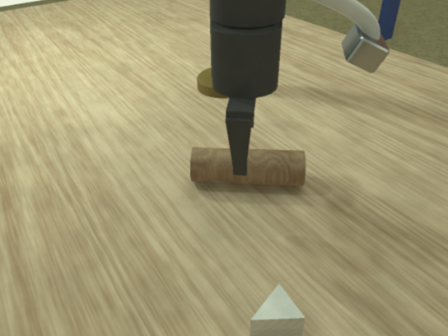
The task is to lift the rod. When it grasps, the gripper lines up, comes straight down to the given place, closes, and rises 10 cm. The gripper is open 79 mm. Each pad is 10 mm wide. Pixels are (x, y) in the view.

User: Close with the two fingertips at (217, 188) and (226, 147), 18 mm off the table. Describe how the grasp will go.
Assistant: It's held firmly, and lifts cleanly.
